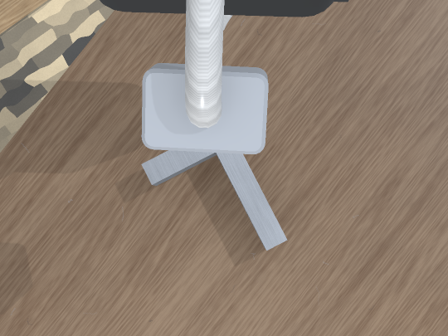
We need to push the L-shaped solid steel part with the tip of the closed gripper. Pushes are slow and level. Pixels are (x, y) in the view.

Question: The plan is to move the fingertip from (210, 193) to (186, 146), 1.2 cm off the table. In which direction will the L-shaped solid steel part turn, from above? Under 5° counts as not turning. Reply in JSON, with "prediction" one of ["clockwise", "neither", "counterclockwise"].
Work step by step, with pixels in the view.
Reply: In the view, it goes mostly up.
The center of mass is at (222, 176).
The push's line passes left of the center of mass.
Pushing up, left of the center of mass, turns it clockwise.
Answer: {"prediction": "clockwise"}
